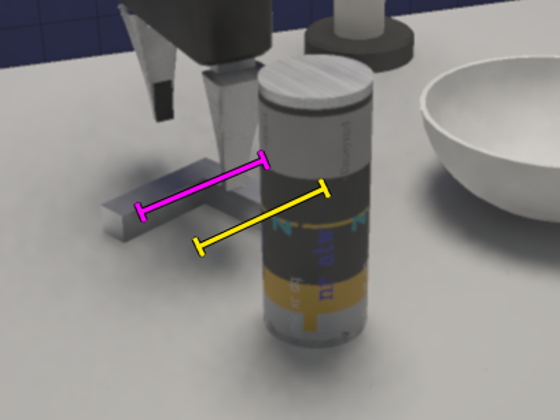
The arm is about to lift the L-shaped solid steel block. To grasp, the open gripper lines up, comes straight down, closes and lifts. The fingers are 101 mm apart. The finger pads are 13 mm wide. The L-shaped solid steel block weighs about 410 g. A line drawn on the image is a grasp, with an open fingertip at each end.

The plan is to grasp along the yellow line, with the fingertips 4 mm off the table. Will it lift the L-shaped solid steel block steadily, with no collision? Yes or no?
Yes
